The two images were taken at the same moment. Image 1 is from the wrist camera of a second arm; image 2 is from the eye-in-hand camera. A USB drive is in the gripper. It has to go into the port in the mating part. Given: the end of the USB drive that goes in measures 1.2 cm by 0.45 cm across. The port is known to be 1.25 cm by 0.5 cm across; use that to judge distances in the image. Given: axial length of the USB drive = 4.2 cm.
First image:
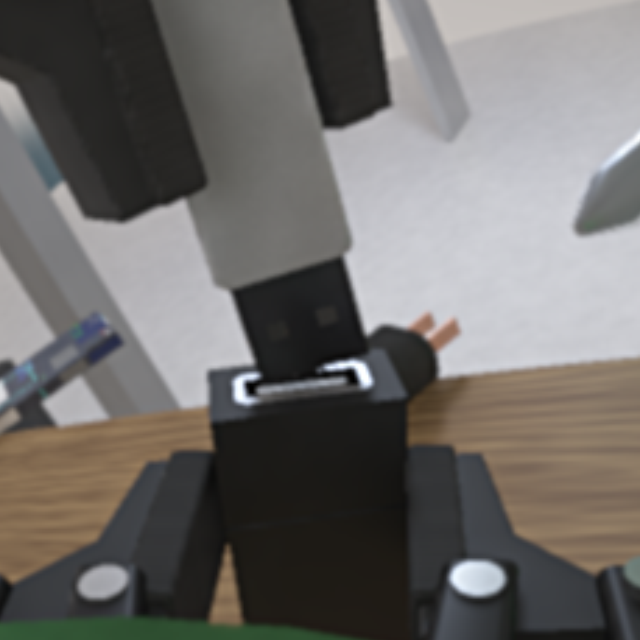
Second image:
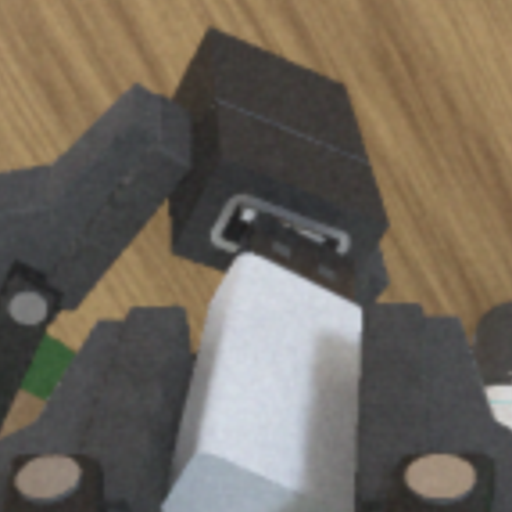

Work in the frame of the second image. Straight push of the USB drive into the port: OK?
No. Tilt the USB drive's tail end 9° right and 7° away from the camera, pivoting on its tip. Move the USB drive 1.5 mm left and 0.6 mm towards the camera. Then push it straight in.
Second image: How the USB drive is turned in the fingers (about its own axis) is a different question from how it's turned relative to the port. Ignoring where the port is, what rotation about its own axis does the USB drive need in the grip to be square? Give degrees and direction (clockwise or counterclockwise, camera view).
31° counterclockwise
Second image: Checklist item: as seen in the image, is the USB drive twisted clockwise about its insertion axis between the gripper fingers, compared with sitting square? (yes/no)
Yes
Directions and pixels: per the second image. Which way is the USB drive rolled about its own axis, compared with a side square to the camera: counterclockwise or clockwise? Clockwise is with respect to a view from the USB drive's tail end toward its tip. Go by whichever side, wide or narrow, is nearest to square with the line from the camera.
clockwise
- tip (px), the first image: (314,362)
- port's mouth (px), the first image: (301,382)
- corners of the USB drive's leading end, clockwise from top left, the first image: (260,370), (365,338), (371,354), (262,388)
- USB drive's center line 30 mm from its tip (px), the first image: (232,92)
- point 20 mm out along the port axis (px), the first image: (287,201)
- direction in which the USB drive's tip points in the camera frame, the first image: [0.23, 0.80, 0.56]
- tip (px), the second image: (297,250)
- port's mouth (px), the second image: (280,239)
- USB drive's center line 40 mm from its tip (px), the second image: (263,501)
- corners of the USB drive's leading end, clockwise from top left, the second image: (257,209), (356,259), (336,291), (238,241)
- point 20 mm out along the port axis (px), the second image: (301,357)
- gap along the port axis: 1.9 mm
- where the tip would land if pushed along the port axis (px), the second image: (295,240)
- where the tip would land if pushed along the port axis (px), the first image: (316,378)
